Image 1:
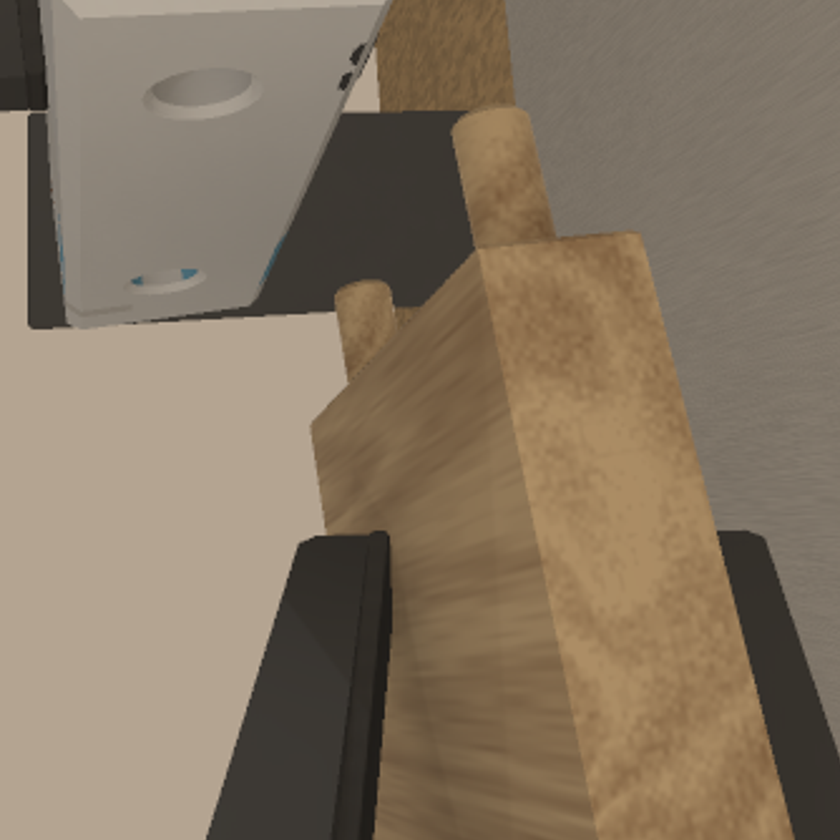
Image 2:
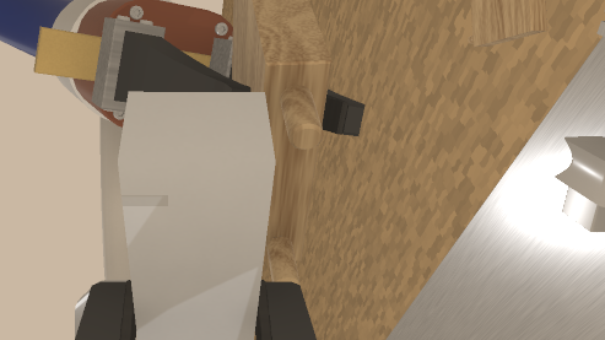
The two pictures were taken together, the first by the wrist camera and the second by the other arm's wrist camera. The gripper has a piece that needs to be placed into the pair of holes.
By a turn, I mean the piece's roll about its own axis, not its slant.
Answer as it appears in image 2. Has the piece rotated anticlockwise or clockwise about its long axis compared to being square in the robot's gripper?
anticlockwise
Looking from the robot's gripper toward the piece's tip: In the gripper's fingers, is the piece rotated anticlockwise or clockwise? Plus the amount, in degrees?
clockwise, 21°
